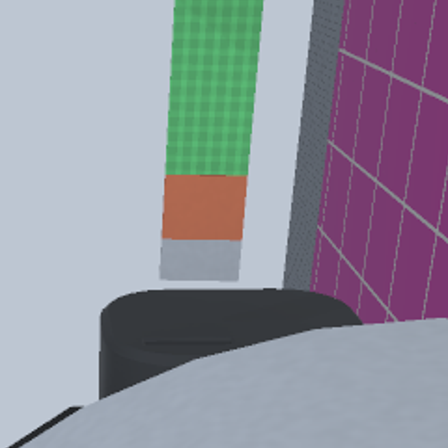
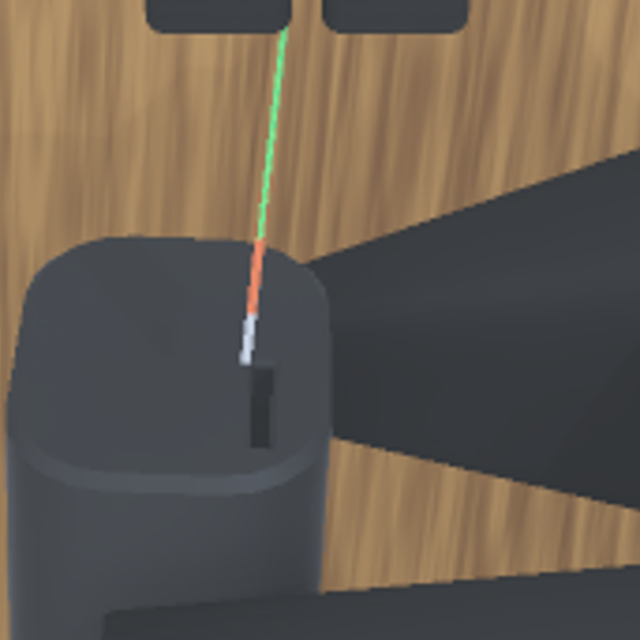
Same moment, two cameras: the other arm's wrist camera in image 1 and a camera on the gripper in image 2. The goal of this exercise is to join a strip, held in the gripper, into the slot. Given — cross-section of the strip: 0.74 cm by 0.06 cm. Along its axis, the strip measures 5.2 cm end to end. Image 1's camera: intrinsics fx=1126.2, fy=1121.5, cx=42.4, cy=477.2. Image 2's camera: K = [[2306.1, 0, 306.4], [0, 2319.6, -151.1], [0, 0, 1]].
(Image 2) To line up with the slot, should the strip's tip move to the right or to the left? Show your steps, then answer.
Leading end at (250, 327), slot at (262, 403)
Gap along the axis ≈ 5.8 mm
Pushed straight in, it lands at (247, 394)
Its miss has a component of 15.7 px to the left
Scale that way ≈ 14.72 px/mm
Offset = 15.7 / 14.72 = 1.1 mm
Answer: right
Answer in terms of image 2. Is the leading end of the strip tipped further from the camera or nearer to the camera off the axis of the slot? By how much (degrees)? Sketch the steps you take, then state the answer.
If it were straight, the strip would be seen about 51° from end-on
It's seen about 51° from end-on
Its rear end leans 51 - 51 = 0°
Answer: 0 deg
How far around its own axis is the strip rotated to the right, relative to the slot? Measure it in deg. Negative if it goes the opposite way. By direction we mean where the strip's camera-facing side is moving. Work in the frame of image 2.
-3
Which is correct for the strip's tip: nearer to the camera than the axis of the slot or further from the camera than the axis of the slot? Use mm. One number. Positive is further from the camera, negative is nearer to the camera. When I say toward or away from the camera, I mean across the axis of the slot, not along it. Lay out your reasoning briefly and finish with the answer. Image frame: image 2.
Image 2: leading end at (250, 327), slot at (262, 403)
Image 1: leading end at (198, 279), slot at (188, 340)
Let g be the gap along the axis, d the offset away from image 2's camera, and s the offset to the right in image 2
s ≈ -1.1 mm
In image 2 it looks 4.9 mm out along the axis: 0.76 g + 0.65 d = 4.9
In image 1 it looks 0.6 mm across the axis (right is positive): 0.99 d + 0.13 s = 0.6
Solving: g = 5.8 mm, d = 0.8 mm
Answer: 0.8
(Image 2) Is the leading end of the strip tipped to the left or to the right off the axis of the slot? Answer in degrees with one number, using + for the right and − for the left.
-3
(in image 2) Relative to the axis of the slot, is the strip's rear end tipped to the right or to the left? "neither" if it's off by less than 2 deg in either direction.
right
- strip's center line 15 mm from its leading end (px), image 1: (210, 117)
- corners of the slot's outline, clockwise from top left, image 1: (144, 338), (230, 338), (232, 343), (146, 343)
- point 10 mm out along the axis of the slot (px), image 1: (193, 238)
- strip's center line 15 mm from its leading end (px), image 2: (271, 140)
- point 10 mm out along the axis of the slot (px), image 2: (268, 284)
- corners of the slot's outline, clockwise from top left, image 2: (252, 362), (273, 363), (272, 445), (250, 445)
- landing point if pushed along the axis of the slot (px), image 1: (195, 337)
